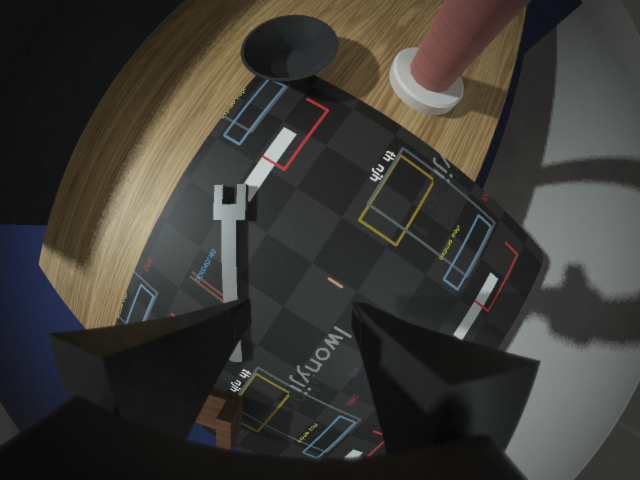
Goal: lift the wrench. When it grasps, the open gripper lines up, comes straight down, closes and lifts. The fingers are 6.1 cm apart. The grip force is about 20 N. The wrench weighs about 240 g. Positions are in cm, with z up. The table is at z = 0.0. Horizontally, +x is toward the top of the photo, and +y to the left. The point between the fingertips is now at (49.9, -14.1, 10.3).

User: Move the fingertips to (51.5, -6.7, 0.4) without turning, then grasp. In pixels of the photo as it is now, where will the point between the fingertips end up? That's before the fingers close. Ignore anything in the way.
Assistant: (233, 267)

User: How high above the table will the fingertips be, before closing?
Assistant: 0.4 cm

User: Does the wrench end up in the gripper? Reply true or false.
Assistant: true
